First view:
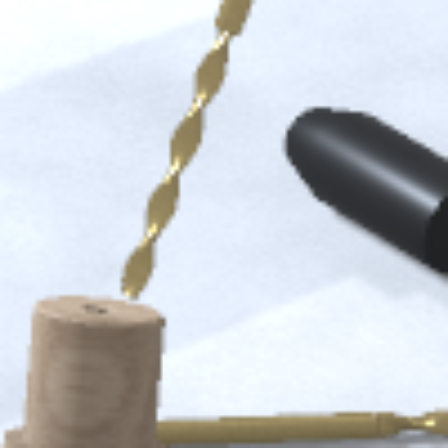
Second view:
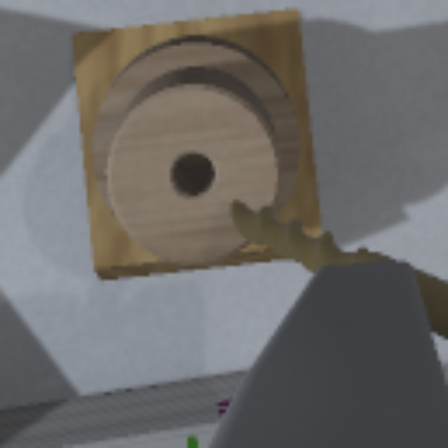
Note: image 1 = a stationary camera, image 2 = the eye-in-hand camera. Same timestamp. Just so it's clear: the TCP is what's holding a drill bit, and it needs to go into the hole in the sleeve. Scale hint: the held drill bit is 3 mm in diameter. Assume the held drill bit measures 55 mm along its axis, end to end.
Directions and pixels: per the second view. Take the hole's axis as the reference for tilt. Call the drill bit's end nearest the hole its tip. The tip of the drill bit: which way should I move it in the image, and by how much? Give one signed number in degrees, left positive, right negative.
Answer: -15°
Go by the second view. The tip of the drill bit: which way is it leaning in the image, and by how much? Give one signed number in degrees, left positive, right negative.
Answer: 15°
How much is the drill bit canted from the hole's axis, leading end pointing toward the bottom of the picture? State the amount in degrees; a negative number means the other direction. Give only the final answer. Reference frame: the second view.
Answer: 2
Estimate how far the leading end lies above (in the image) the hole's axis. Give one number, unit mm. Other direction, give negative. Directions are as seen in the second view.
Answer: -3
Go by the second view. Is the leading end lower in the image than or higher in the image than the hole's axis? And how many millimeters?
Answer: Lower, 3 mm
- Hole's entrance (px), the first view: (99, 309)
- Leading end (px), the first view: (128, 295)
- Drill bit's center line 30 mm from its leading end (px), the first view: (224, 35)
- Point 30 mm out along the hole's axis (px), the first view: (122, 34)
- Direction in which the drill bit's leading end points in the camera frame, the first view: [-0.30, 0.93, 0.20]
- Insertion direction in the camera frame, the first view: [-0.06, 0.99, 0.11]
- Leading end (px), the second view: (243, 216)
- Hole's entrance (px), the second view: (194, 174)
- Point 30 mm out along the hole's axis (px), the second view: (189, 241)
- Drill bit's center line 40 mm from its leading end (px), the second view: (421, 298)
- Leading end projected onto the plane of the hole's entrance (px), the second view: (243, 211)
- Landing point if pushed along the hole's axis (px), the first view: (126, 318)
